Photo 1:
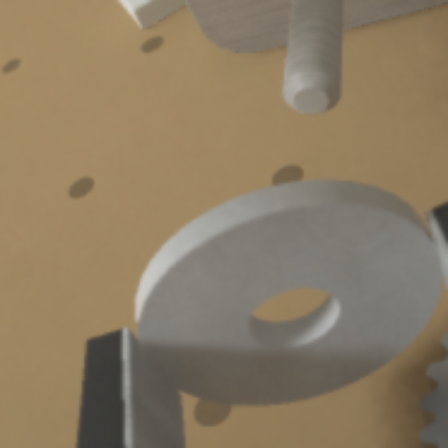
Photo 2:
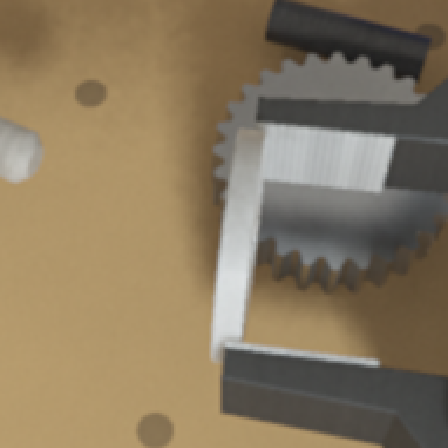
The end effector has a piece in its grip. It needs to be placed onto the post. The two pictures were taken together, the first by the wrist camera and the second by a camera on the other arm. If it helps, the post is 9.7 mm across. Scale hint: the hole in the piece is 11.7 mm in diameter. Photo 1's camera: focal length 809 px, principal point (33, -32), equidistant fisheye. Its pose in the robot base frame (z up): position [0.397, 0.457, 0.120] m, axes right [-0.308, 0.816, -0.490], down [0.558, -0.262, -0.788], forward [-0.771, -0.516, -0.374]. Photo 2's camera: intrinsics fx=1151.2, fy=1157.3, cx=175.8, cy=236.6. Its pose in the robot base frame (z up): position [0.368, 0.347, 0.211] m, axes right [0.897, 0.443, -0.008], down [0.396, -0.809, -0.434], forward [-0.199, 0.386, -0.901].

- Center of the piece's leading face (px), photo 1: (287, 292)
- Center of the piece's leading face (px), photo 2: (226, 245)
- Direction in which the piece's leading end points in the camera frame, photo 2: [-0.99, -0.12, 0.09]
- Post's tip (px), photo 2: (35, 161)
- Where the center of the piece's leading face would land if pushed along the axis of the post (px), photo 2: (34, 160)
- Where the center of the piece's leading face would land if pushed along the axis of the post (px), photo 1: (309, 98)
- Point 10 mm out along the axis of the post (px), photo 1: (307, 146)
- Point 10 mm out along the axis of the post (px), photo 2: (85, 183)
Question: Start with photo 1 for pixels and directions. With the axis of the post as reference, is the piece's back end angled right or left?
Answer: Right
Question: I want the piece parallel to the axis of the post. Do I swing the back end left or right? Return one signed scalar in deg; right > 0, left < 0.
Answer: -16.2
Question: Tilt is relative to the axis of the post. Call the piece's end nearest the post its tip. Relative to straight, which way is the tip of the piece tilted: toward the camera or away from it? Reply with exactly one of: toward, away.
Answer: away
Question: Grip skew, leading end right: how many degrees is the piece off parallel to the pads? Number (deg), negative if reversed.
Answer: 0.0
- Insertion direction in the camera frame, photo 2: [-0.90, -0.40, 0.20]
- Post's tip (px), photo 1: (311, 101)
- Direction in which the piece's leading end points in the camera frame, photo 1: [0.05, -0.43, 0.90]
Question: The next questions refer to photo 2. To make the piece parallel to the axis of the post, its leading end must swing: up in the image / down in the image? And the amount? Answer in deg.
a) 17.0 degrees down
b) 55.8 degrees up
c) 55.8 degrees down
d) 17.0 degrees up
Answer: d
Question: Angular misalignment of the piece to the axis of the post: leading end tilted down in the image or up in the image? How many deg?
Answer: Down, 17.0 degrees
